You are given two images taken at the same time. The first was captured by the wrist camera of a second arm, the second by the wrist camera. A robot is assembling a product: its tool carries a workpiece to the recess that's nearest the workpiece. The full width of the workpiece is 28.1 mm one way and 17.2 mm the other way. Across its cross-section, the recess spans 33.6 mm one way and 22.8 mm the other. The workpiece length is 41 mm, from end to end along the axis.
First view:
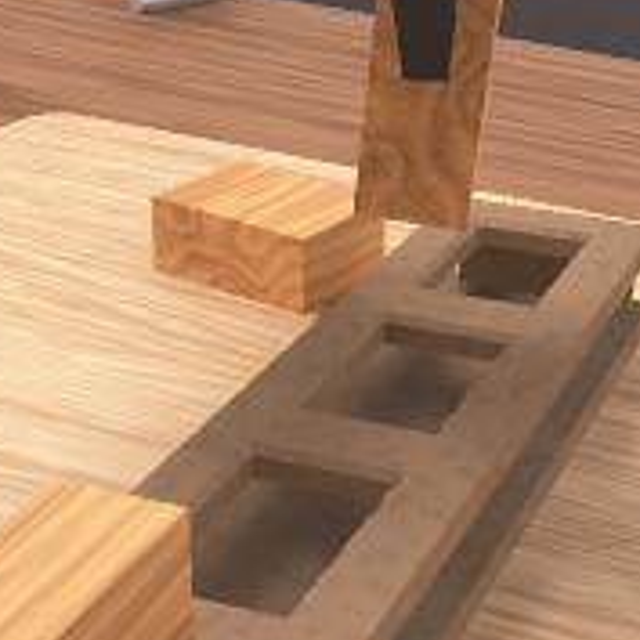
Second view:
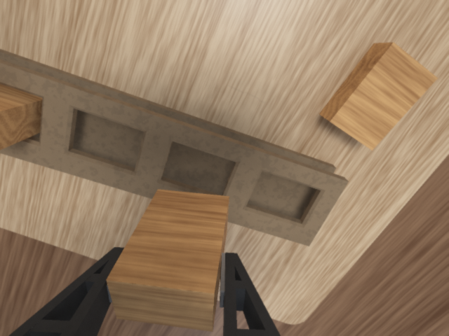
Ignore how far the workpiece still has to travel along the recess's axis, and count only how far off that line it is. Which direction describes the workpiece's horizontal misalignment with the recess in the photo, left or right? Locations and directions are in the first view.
Right
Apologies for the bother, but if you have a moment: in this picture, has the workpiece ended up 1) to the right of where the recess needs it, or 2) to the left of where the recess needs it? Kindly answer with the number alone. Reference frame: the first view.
1
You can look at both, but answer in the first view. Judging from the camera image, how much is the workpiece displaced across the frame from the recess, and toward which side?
1.9 mm toward the right
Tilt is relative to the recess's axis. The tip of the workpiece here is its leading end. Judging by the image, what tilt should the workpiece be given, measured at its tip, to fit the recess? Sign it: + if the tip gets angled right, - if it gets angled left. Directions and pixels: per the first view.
6°
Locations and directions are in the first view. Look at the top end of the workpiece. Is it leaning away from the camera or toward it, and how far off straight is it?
Toward the camera, 6 degrees
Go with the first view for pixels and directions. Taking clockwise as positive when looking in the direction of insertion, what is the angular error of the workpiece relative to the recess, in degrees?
-17°
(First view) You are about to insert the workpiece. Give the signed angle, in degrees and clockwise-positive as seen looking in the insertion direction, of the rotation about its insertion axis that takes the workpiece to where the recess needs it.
+17°
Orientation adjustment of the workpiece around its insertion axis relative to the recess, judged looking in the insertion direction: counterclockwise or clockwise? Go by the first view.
clockwise
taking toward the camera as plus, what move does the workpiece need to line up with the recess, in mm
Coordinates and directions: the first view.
+1.6 mm
